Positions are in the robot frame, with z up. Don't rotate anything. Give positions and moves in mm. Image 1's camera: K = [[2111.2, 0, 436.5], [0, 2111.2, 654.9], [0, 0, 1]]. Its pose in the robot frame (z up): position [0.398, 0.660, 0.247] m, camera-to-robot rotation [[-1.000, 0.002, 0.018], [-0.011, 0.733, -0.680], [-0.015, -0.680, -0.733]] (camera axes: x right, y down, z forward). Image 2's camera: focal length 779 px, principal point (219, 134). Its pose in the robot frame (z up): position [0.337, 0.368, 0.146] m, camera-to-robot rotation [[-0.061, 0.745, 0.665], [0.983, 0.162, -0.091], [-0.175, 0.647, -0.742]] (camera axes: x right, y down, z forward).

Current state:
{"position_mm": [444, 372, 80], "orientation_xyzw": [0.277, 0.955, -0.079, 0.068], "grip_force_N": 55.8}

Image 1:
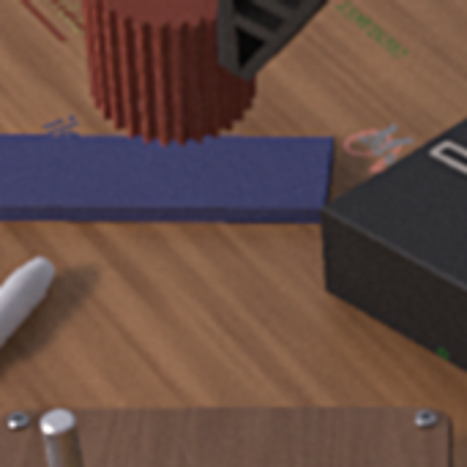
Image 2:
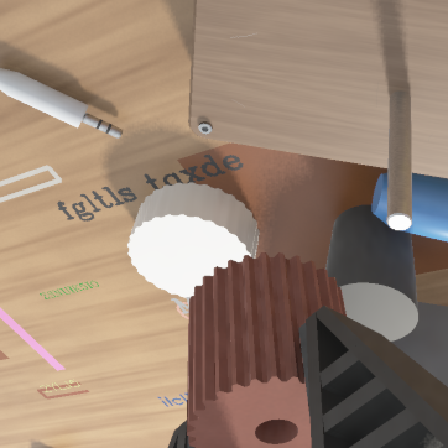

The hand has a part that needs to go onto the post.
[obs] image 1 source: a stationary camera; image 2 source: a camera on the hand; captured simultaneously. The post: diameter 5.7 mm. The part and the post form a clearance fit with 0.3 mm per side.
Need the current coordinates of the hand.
[444, 372, 80]
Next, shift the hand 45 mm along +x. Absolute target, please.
[489, 372, 80]
